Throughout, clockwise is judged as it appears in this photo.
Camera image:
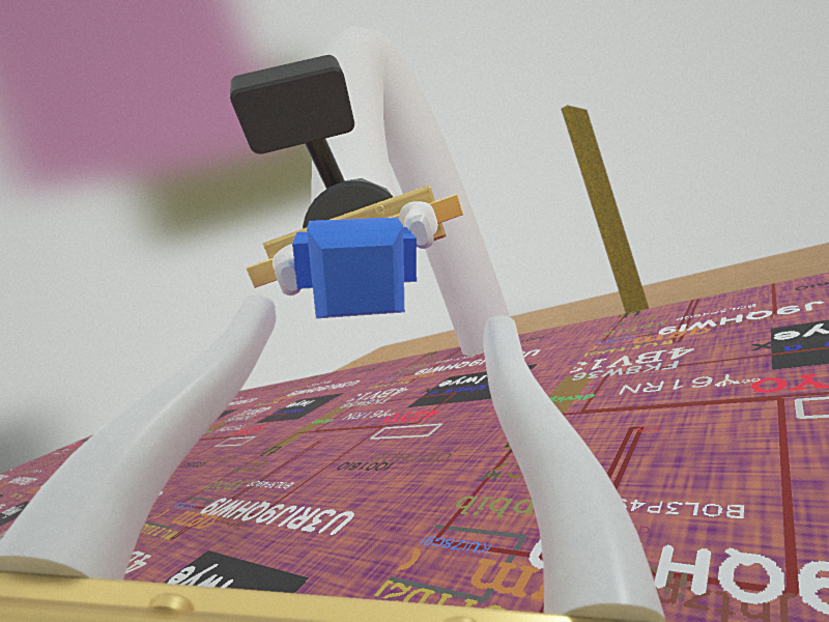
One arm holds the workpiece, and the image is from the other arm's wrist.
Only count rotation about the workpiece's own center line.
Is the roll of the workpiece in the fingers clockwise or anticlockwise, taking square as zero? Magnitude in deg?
17° clockwise

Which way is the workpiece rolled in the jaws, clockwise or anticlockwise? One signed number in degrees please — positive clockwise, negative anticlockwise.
17
